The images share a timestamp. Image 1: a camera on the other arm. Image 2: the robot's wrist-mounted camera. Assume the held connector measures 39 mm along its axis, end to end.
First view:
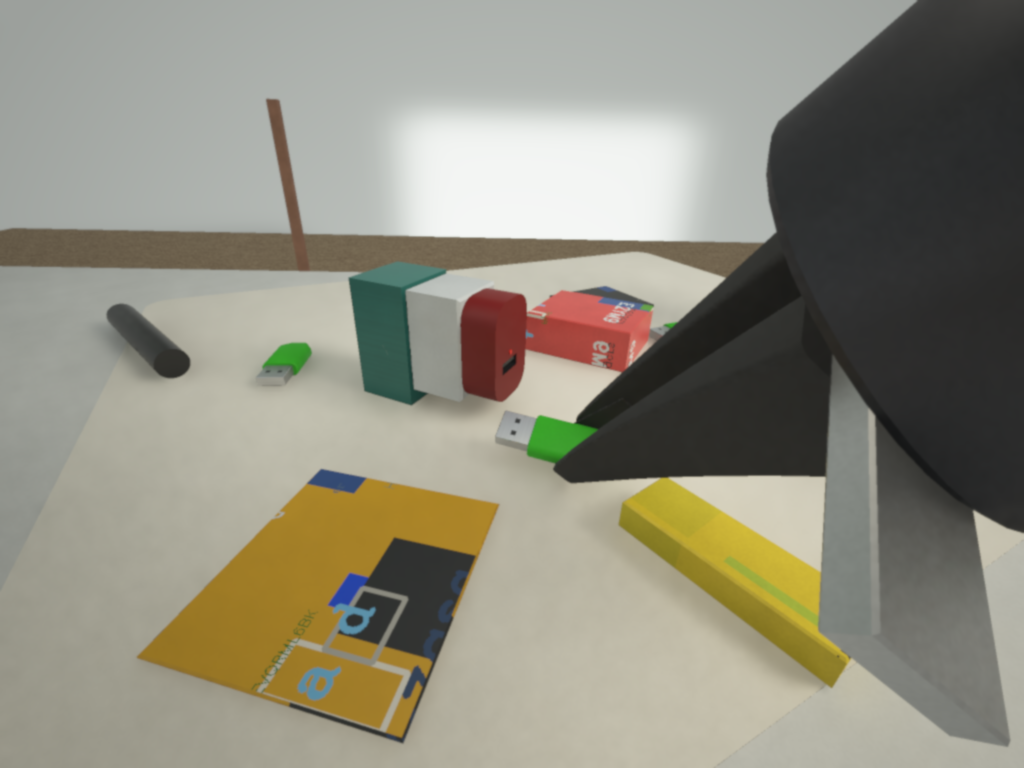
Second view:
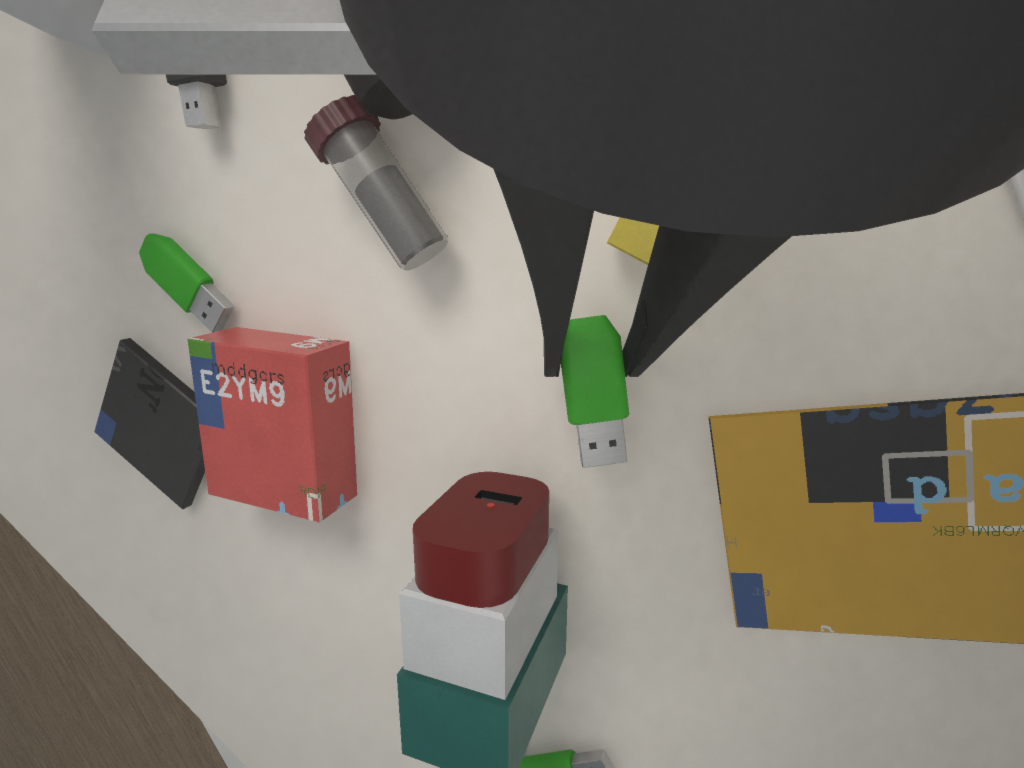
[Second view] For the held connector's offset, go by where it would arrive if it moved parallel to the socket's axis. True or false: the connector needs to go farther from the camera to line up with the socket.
False
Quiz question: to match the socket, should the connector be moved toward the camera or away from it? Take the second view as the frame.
Toward it
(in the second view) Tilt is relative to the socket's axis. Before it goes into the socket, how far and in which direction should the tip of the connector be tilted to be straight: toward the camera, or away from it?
8° away from the camera
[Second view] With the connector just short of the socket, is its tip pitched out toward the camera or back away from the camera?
Out toward the camera
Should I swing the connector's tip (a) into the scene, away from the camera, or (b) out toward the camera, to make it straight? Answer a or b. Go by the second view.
a
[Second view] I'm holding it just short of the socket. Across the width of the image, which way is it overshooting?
To the right.
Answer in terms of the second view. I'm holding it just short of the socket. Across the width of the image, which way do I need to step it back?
To the left.
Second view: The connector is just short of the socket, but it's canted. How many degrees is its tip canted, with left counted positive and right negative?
-8°
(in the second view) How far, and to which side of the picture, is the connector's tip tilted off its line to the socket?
8° to the right
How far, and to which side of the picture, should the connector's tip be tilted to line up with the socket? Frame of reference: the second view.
8° to the left
